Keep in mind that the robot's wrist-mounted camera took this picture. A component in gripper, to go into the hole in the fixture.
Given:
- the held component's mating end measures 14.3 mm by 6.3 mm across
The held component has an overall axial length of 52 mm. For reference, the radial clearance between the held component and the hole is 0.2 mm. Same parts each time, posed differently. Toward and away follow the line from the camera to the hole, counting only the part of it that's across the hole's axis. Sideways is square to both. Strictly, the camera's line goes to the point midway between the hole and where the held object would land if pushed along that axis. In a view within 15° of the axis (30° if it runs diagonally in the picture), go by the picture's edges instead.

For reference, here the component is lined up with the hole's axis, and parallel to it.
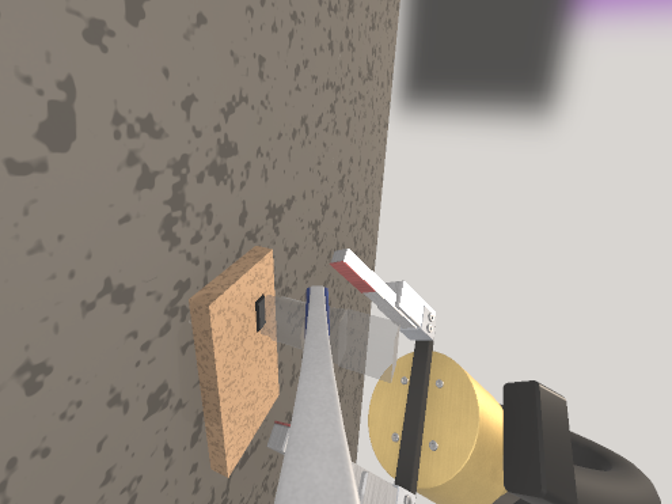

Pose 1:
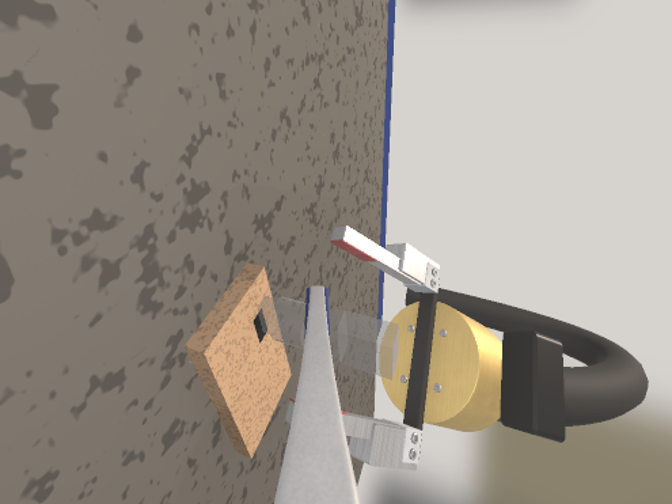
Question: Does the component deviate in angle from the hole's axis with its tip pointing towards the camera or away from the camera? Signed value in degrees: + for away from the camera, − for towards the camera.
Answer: 0
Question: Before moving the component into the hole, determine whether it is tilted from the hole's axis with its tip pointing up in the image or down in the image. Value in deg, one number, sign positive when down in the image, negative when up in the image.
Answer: 0
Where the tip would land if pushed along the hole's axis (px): [256, 311]
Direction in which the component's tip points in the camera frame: [-0.92, -0.12, 0.37]

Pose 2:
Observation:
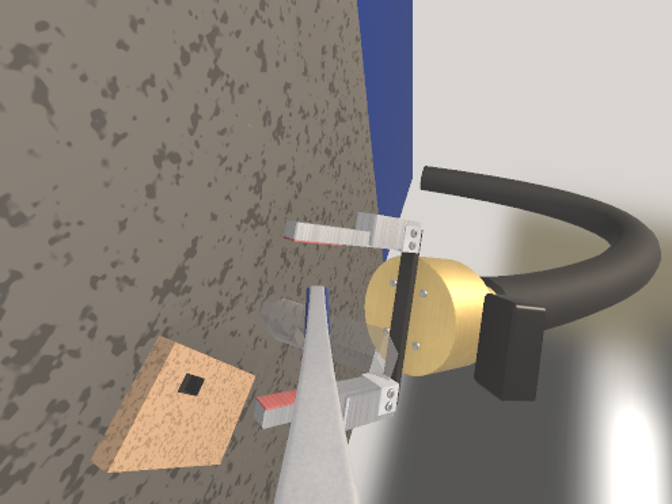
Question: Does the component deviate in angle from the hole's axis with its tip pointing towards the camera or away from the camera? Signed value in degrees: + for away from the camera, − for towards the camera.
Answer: 11
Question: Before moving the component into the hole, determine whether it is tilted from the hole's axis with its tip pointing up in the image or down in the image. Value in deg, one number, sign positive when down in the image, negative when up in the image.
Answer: -1
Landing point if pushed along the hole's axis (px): [227, 300]
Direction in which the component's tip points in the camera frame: [-0.83, -0.06, 0.55]

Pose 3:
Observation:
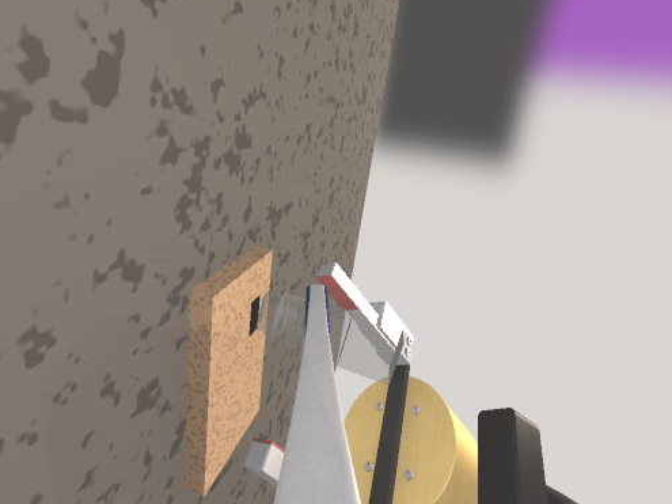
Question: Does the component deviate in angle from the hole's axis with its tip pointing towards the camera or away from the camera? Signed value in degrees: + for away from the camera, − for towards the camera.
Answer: -11
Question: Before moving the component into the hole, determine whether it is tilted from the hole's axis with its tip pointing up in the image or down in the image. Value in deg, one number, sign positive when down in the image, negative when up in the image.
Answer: -2
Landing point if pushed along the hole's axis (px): [257, 307]
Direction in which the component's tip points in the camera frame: [-0.95, -0.28, 0.14]

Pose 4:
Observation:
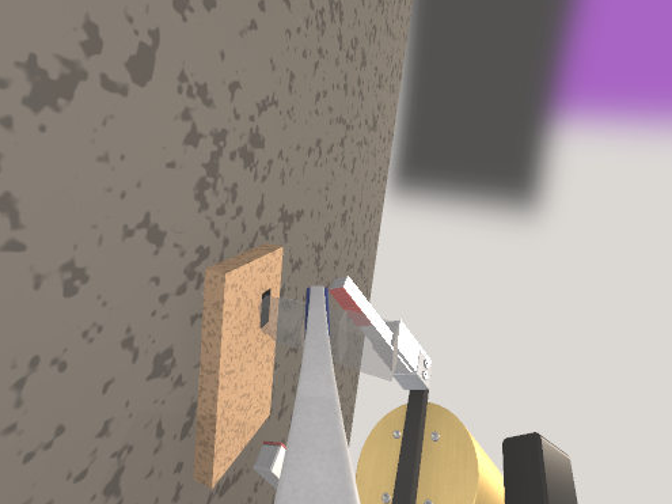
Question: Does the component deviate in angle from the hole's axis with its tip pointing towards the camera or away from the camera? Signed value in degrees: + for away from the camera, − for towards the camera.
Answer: 0
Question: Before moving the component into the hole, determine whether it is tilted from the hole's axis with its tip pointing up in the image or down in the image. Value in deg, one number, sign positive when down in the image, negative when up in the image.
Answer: 0
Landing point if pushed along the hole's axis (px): [263, 313]
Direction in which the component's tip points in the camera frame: [-0.92, -0.12, 0.37]

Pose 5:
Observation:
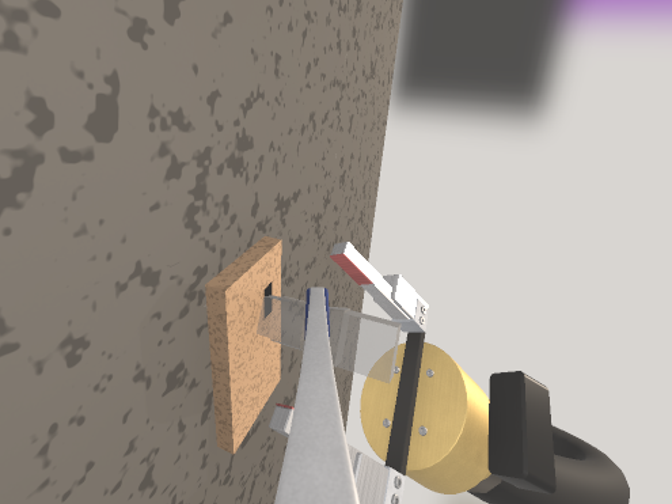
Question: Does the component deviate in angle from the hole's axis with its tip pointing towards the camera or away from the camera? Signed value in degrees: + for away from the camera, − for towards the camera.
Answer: 2
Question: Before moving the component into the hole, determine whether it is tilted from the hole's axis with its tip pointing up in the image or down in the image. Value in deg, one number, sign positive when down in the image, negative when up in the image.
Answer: 1
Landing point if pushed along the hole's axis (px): [258, 312]
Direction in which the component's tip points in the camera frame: [-0.92, -0.12, 0.37]

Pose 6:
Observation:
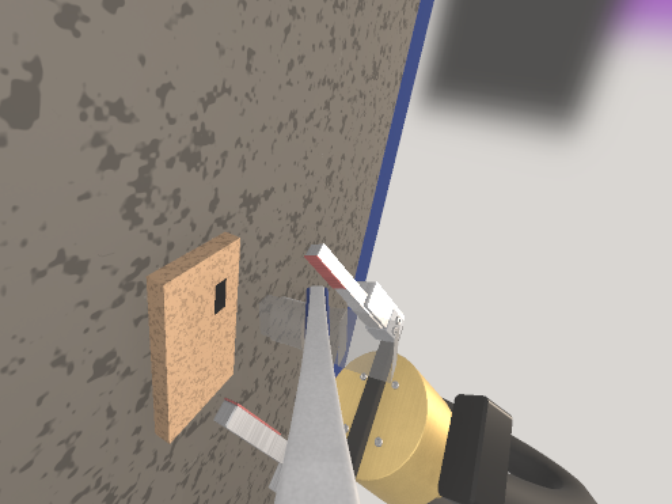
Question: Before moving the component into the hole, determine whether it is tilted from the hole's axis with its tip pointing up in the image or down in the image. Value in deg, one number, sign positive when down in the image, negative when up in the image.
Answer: 8
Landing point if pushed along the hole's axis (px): [223, 294]
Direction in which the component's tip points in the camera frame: [-0.92, -0.12, 0.37]
